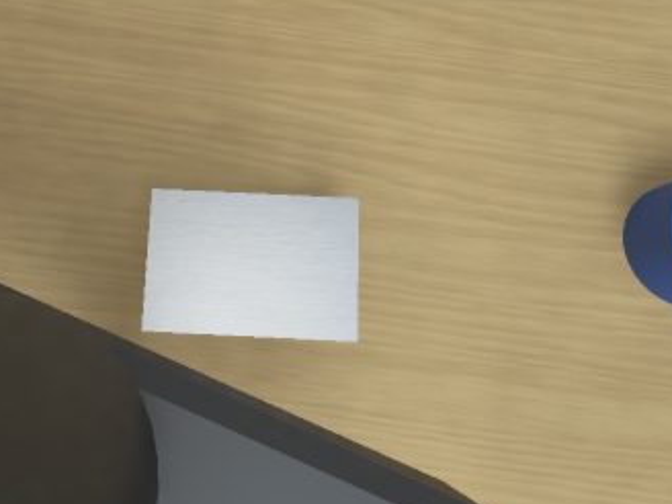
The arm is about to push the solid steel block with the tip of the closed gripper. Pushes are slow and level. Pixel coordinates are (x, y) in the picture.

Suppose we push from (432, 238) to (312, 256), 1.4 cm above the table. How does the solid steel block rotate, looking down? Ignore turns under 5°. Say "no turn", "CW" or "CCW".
no turn
